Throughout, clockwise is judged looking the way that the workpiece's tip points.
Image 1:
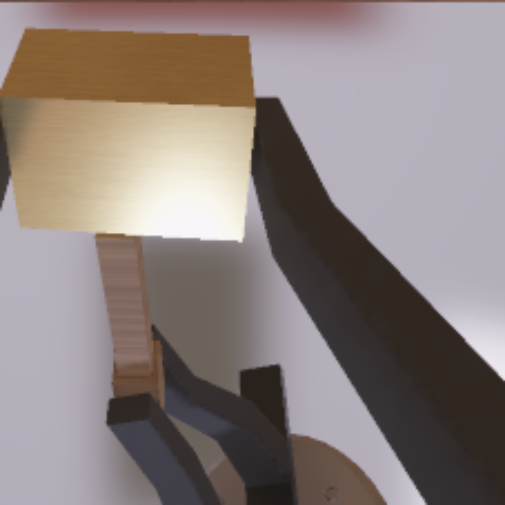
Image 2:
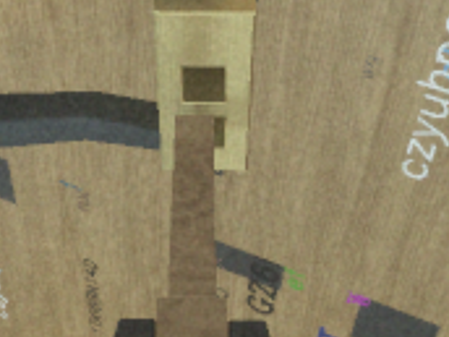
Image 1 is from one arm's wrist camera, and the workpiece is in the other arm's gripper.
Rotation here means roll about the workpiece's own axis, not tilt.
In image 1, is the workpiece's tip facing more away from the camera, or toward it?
Toward
